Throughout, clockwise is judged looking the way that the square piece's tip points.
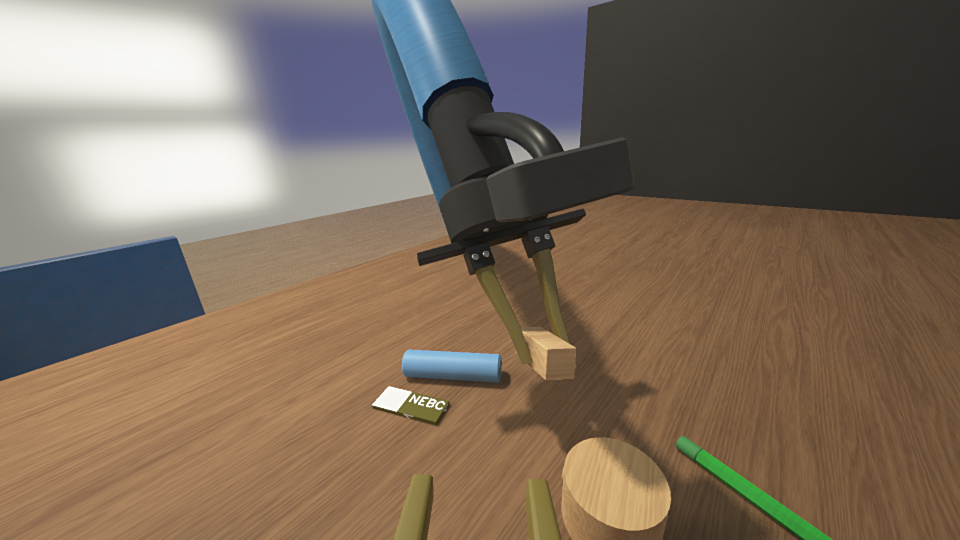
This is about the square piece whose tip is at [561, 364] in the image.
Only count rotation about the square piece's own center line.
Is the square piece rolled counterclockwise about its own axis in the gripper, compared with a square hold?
yes
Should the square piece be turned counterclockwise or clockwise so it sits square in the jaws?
clockwise
